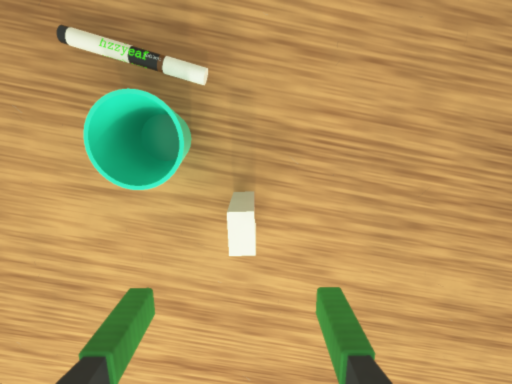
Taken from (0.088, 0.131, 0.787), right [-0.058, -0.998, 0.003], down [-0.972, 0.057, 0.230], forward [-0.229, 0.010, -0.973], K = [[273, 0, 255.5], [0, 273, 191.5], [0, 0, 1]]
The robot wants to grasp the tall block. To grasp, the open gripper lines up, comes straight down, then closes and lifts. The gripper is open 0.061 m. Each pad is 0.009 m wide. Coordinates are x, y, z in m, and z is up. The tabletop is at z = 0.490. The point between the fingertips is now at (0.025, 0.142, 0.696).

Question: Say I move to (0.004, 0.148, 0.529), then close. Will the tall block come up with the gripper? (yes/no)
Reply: yes

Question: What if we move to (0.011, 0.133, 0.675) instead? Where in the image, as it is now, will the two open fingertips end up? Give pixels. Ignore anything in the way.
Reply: (193, 299) and (325, 298)

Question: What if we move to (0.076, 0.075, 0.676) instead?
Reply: (318, 150) and (469, 149)

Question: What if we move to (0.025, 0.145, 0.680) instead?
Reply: (160, 280) and (301, 280)
